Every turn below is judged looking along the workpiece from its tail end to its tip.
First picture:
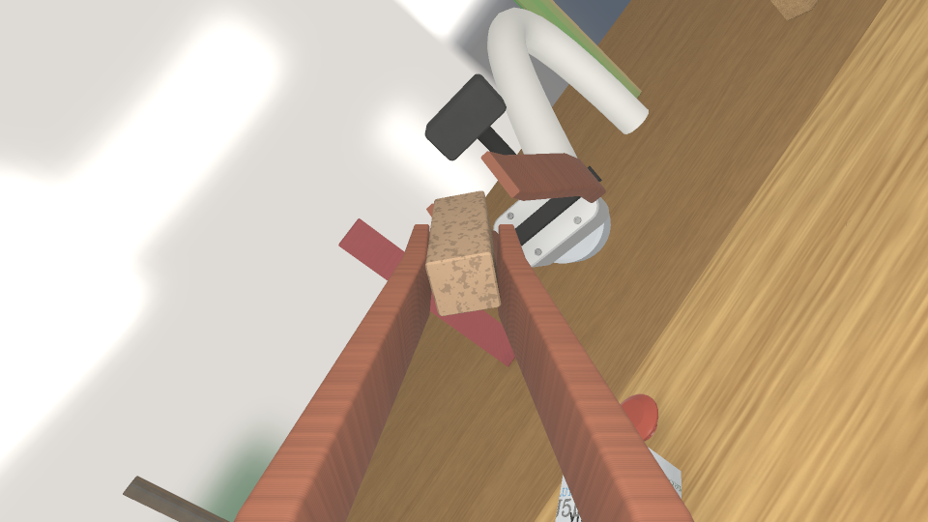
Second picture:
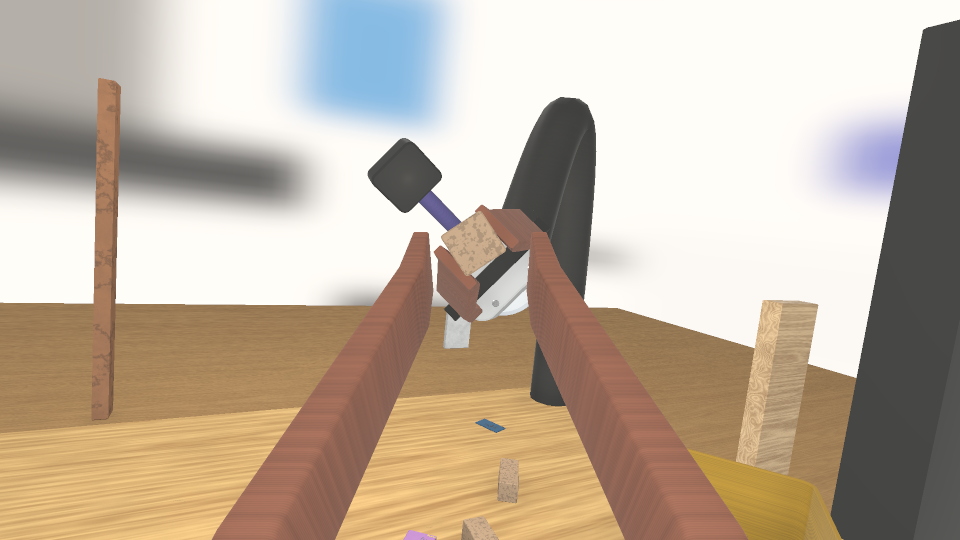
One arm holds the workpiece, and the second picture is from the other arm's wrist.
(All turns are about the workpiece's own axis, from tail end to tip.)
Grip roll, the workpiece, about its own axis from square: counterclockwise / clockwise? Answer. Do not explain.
Counterclockwise
